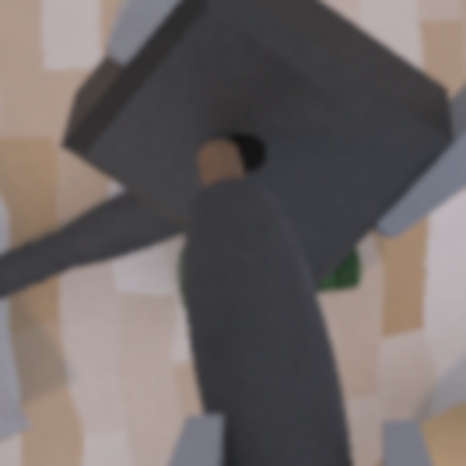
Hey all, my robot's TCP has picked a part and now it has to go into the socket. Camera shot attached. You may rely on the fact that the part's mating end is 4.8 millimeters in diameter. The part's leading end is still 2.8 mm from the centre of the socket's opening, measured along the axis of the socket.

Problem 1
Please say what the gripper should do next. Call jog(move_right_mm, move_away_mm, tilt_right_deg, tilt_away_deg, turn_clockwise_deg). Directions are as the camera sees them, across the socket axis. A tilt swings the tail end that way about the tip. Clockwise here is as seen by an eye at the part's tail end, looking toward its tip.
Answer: jog(3.0, 1.0, -12, -5, 0)
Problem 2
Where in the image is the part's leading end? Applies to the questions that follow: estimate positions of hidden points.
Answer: (217, 156)
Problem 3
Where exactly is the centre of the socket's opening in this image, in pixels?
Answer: (244, 153)
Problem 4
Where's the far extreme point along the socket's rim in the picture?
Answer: (241, 172)
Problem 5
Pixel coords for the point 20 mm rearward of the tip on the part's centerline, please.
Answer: (243, 269)
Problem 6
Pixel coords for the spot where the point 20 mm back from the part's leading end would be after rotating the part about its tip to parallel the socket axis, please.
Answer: (206, 254)
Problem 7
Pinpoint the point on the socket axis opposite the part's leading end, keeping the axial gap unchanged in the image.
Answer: (242, 165)
